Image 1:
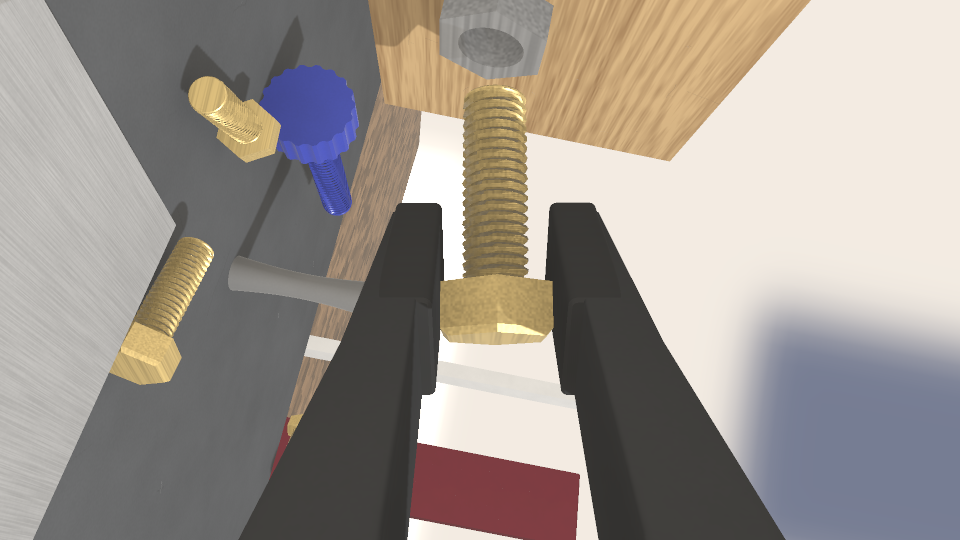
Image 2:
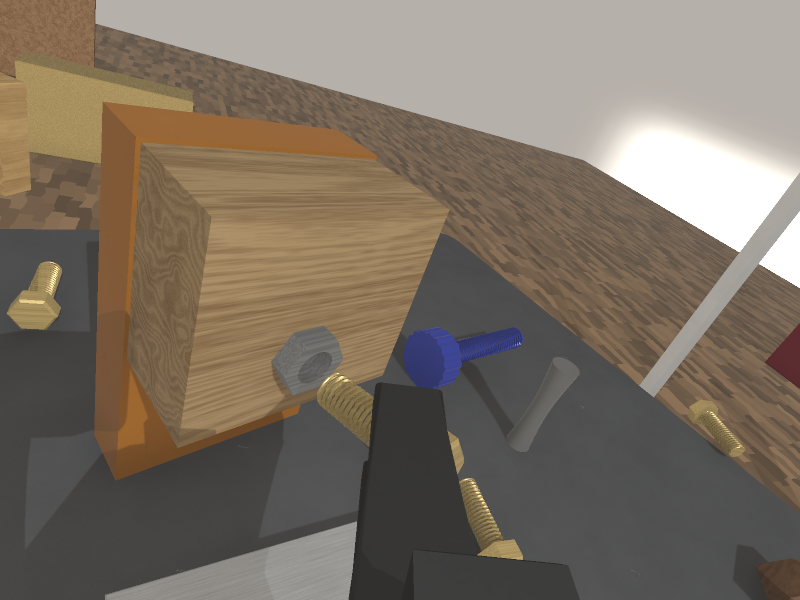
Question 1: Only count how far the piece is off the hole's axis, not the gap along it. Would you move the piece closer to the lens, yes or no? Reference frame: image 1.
No

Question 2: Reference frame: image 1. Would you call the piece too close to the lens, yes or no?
Yes

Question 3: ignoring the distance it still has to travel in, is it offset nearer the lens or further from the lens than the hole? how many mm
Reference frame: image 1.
nearer the lens, 3.2 mm

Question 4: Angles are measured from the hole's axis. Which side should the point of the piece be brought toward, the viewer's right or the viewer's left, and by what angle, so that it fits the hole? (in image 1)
The viewer's right, 11°

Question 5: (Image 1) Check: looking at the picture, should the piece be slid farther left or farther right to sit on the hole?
Farther left

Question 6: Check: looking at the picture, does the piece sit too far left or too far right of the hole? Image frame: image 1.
Too far right
